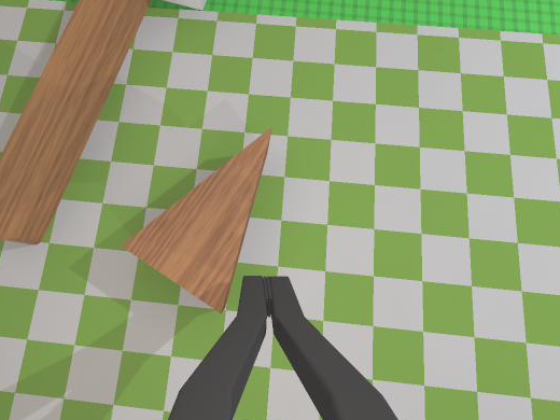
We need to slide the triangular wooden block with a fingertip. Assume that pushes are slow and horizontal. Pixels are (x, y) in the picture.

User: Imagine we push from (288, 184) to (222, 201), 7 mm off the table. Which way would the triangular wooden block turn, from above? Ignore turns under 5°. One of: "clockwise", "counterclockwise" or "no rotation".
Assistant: counterclockwise
